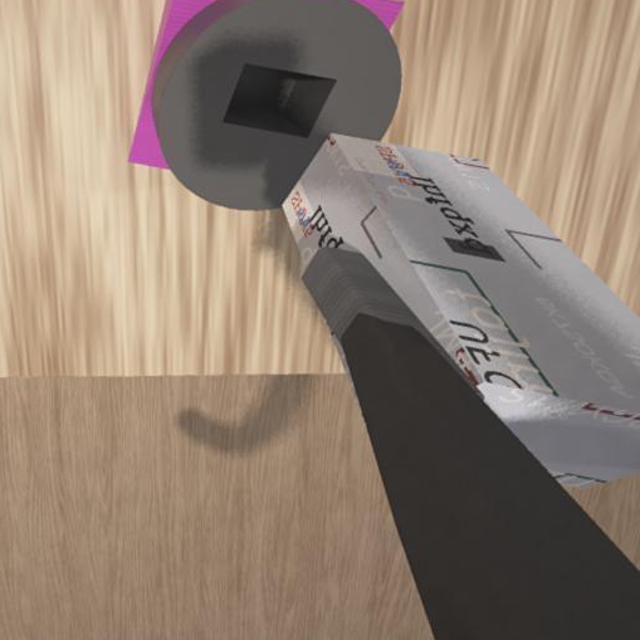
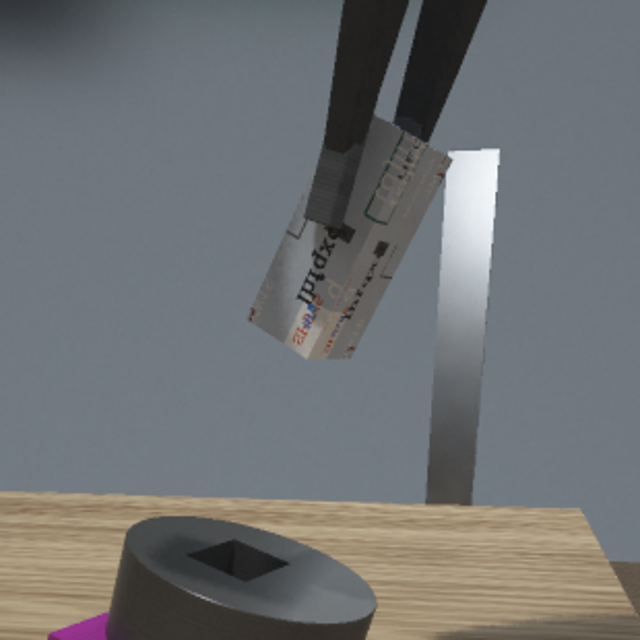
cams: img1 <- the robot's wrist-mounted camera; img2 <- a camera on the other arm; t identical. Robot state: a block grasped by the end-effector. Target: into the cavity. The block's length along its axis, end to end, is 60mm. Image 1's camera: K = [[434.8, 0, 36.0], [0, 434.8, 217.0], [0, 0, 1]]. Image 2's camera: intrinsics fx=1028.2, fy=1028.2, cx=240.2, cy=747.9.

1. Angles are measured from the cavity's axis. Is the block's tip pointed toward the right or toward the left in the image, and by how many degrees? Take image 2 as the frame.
Toward the left, 11°

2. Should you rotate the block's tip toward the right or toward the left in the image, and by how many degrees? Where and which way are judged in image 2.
Toward the right, 11°

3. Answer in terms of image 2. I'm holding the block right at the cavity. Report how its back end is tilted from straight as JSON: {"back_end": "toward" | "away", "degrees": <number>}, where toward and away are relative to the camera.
{"back_end": "toward", "degrees": 5}

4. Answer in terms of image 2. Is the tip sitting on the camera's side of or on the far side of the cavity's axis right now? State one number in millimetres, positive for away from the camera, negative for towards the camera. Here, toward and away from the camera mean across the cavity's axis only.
0.0
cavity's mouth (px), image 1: [277, 101]
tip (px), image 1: [373, 184]
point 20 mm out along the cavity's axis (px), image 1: [296, 118]
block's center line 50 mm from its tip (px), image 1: [497, 375]
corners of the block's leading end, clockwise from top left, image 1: [330, 133], [480, 159], [410, 229], [282, 205]
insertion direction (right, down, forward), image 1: [0.14, -0.51, 0.85]
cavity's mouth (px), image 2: [239, 559]
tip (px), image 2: [300, 339]
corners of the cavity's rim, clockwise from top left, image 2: [185, 555], [234, 539], [291, 563], [245, 582]
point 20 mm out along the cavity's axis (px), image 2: [255, 502]
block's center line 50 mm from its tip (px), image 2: [383, 168]
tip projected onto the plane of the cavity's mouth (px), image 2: [239, 559]
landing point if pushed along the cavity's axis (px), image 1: [277, 101]
